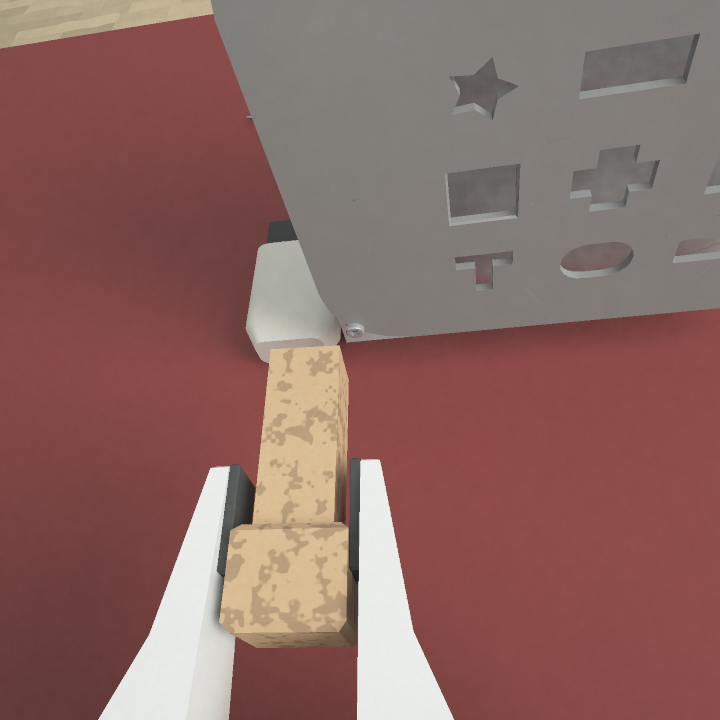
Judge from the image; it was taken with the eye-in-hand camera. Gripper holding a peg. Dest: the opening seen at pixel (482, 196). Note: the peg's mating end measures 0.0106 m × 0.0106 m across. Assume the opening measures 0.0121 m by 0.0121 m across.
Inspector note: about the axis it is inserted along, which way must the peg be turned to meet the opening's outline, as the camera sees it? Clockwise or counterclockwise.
counterclockwise
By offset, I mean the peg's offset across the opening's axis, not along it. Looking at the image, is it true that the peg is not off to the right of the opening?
Yes
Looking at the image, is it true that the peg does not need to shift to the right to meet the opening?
No
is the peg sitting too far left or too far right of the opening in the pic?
too far left
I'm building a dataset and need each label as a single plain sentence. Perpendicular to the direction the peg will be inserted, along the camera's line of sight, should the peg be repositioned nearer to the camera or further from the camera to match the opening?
It should be repositioned nearer to the camera.
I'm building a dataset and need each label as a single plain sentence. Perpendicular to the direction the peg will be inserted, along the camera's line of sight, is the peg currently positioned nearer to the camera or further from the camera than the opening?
It is positioned further from the camera.
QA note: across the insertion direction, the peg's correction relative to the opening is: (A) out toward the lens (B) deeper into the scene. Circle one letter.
A
